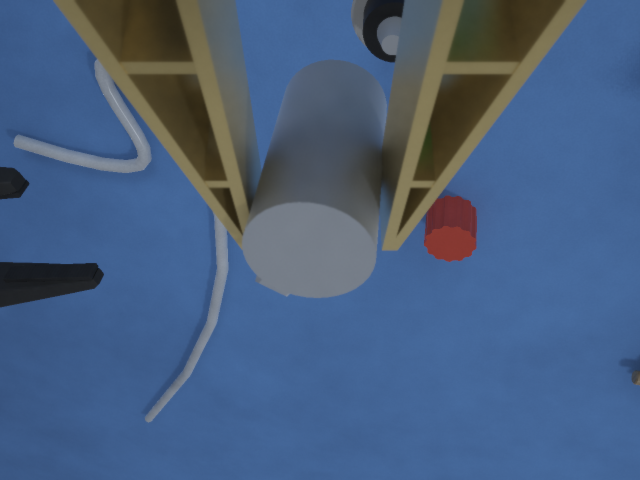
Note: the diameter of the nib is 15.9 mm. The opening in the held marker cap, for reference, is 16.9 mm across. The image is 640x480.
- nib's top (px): [392, 45]
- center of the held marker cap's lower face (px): [334, 106]
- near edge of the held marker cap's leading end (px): [344, 59]
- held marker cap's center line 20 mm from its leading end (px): [322, 173]
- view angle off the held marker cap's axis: 33°
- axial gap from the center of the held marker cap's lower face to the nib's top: 27.8 mm
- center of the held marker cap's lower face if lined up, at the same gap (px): [378, 121]
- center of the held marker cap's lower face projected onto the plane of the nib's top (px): [355, 32]
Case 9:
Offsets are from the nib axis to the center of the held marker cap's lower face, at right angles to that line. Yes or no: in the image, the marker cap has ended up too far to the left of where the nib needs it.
Yes
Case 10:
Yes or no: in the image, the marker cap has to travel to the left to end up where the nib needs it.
No
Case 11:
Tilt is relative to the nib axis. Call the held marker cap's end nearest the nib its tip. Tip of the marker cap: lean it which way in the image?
Right
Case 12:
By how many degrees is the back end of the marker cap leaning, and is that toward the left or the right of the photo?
3°, toward the right.
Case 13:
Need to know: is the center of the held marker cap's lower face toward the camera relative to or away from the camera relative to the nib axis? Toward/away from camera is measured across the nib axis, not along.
toward
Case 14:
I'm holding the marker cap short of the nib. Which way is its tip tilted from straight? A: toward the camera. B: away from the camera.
B
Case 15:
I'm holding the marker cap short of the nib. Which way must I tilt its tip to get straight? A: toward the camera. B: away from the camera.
A
